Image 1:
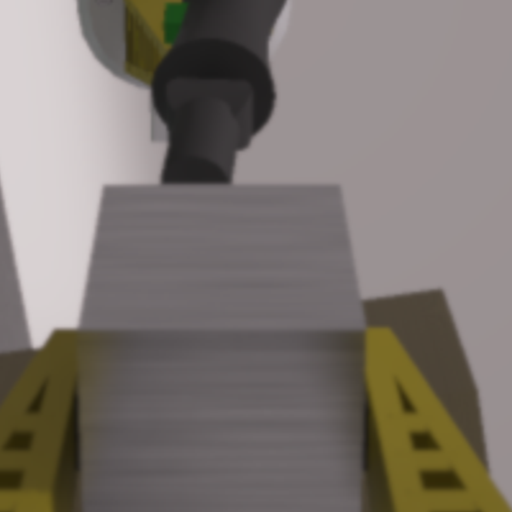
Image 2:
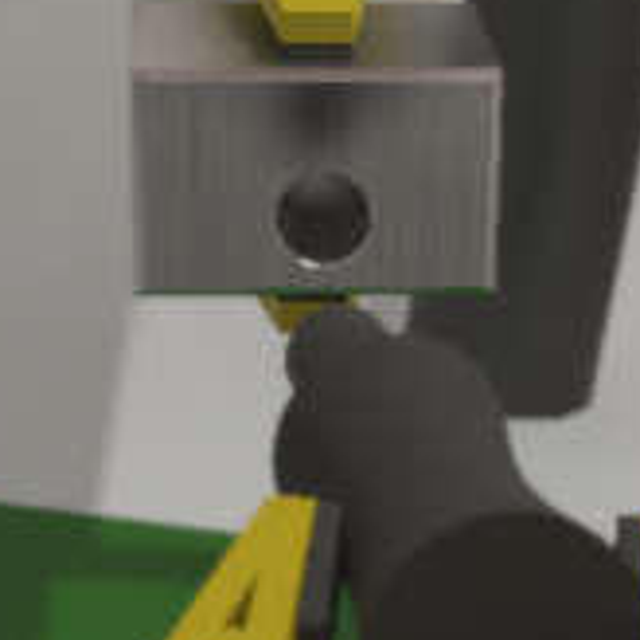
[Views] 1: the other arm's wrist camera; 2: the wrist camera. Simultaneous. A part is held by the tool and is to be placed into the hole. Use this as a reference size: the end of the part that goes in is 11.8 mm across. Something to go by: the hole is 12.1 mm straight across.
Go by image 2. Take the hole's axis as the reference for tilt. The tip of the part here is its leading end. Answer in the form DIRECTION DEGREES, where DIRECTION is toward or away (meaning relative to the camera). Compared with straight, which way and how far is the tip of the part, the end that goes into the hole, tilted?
away 5
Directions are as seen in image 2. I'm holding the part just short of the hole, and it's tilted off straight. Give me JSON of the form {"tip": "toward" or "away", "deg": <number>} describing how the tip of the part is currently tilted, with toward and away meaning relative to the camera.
{"tip": "away", "deg": 5}
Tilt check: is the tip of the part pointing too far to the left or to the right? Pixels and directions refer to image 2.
left
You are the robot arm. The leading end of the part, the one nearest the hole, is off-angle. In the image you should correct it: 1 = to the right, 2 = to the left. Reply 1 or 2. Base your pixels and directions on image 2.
1
